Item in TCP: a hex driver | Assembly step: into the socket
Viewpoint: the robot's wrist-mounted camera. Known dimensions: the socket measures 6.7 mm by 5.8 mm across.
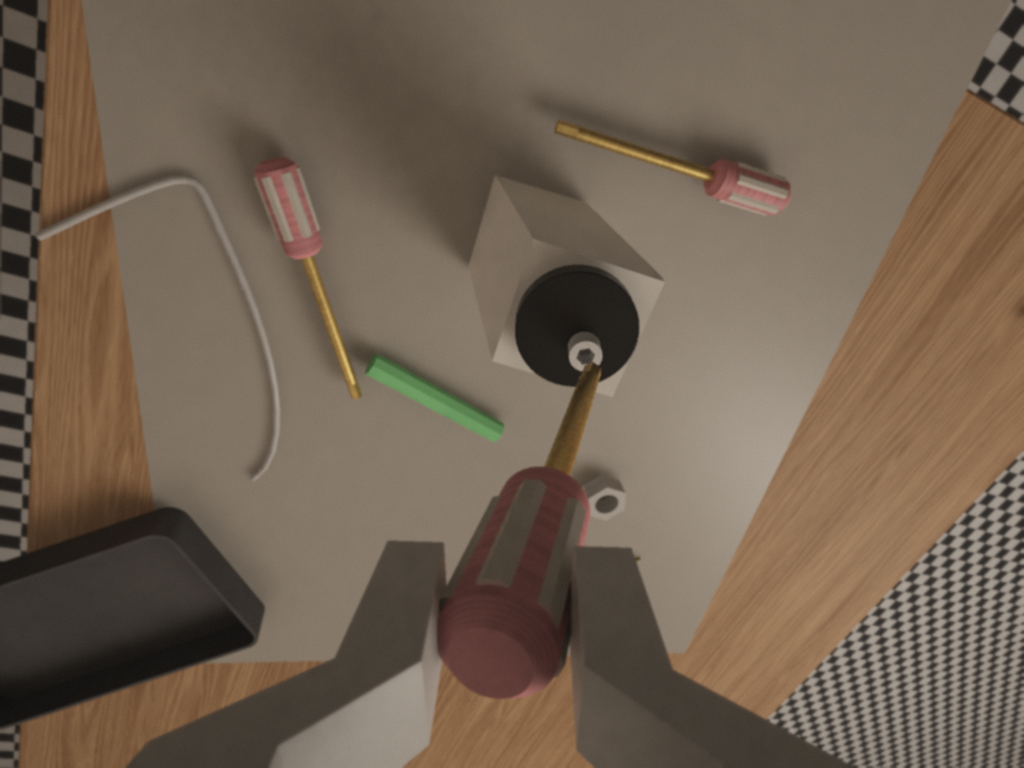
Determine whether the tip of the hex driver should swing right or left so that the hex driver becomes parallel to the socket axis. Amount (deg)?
left, 10°
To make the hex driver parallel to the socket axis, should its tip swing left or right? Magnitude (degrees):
left, 10°
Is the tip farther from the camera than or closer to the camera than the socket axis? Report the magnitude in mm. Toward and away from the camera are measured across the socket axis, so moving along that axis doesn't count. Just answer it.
farther, 1.3 mm
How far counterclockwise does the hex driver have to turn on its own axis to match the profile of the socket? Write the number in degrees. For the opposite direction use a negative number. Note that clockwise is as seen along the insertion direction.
-17
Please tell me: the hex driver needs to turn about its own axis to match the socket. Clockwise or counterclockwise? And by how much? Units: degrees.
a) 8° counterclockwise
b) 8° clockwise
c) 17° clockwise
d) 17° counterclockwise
c
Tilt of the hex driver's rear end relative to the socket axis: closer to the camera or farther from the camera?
closer
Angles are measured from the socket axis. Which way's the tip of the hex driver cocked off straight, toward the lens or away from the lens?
Away
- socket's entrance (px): [585, 356]
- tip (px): [592, 370]
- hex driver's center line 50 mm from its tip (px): [571, 431]
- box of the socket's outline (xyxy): [576, 348, 594, 364]
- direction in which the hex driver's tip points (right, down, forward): [0.23, -0.34, 0.91]
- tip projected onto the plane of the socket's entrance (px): [590, 359]
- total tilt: 14°
